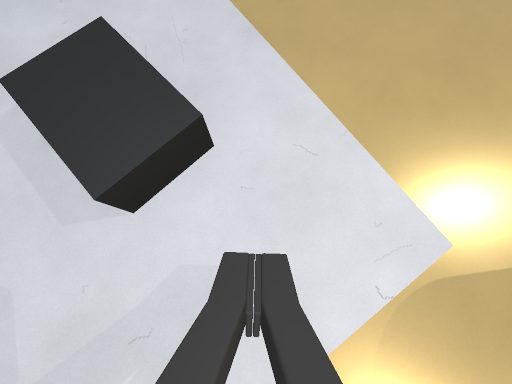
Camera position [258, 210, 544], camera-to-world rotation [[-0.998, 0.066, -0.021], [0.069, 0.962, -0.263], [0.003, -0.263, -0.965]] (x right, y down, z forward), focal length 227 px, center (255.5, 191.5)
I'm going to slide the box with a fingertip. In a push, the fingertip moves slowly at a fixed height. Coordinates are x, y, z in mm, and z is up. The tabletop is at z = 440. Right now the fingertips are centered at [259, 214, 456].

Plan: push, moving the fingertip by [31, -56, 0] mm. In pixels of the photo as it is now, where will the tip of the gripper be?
[174, 134]

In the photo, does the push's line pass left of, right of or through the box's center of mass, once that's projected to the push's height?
Right of it

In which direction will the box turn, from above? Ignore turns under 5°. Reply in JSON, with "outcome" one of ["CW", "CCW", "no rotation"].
{"outcome": "CCW"}
